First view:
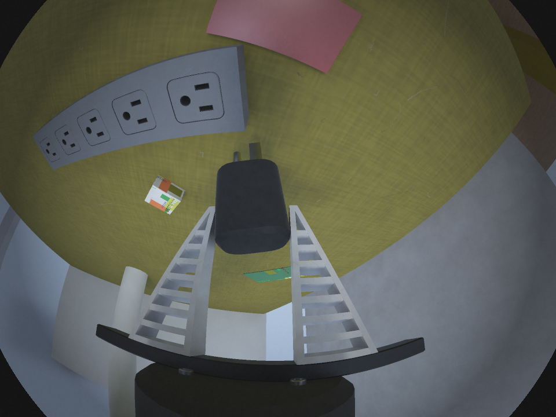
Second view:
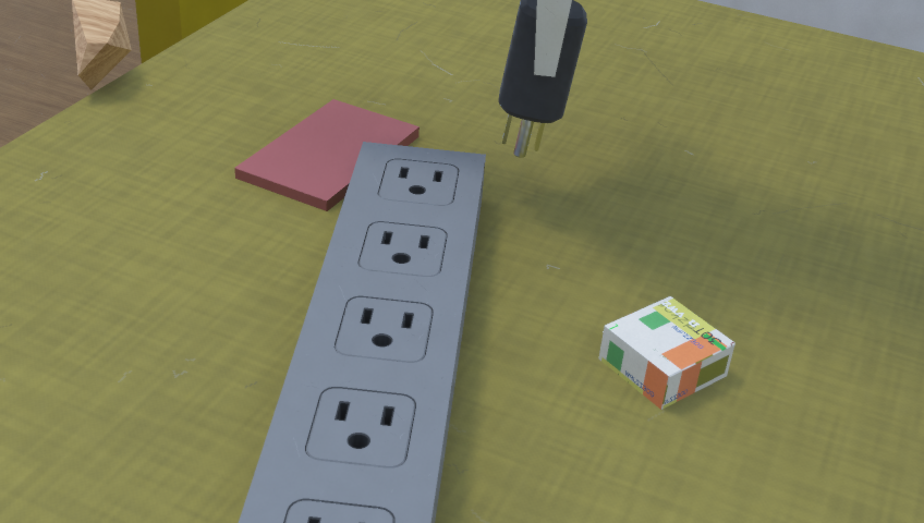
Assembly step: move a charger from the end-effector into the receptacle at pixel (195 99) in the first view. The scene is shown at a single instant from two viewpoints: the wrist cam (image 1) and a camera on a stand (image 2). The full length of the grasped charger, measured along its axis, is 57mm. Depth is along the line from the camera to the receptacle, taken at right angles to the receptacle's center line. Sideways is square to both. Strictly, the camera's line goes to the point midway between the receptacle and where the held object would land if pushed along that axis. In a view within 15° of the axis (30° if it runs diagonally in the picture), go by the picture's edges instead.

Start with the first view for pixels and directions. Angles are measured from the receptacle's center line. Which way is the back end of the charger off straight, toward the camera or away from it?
Away from the camera, by 2°.
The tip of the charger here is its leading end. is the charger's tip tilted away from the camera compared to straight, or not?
no
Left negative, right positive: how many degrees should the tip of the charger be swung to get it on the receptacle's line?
10°
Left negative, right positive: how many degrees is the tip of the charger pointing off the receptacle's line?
-10°
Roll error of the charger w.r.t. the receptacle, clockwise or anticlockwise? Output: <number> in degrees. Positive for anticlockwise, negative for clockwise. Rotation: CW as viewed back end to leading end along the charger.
0
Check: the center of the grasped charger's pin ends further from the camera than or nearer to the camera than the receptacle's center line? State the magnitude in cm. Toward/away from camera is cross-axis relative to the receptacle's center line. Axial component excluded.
1.66 cm further
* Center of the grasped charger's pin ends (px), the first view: (246, 152)
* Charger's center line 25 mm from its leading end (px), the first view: (248, 185)
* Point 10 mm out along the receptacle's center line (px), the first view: (188, 106)
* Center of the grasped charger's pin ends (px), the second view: (519, 149)
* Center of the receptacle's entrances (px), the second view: (419, 181)
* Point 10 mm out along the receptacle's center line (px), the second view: (420, 157)
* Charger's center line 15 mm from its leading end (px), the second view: (528, 113)
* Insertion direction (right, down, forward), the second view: [-0.07, 0.81, 0.58]
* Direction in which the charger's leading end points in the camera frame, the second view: [-0.20, 0.86, 0.46]
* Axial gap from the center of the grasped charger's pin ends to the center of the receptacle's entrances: 0.35 cm
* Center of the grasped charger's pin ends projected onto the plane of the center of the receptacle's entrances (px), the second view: (518, 157)
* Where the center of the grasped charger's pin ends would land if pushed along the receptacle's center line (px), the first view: (247, 149)
